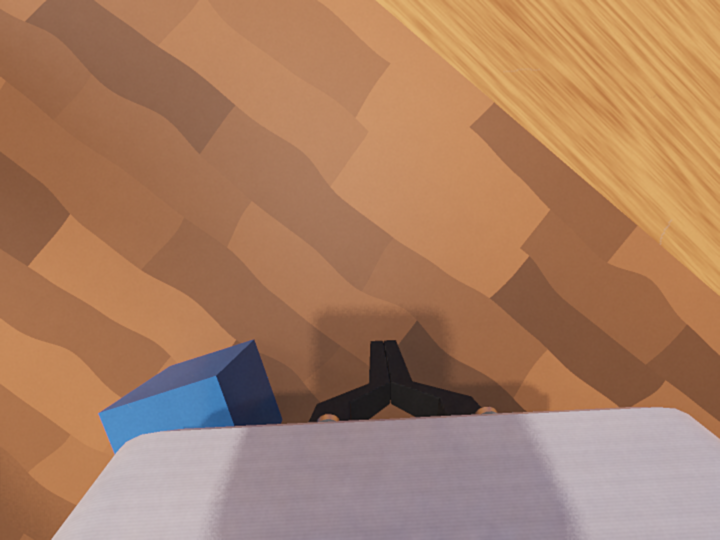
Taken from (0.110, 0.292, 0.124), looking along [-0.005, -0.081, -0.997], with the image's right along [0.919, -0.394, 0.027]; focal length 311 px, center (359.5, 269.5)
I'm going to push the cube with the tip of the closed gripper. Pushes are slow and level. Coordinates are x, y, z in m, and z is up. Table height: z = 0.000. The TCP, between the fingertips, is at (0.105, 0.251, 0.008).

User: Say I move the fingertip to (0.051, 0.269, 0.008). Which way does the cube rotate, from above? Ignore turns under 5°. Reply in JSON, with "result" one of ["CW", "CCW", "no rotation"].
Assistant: {"result": "CCW"}

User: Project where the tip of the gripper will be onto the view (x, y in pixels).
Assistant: (233, 364)

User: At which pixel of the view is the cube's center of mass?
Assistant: (206, 416)
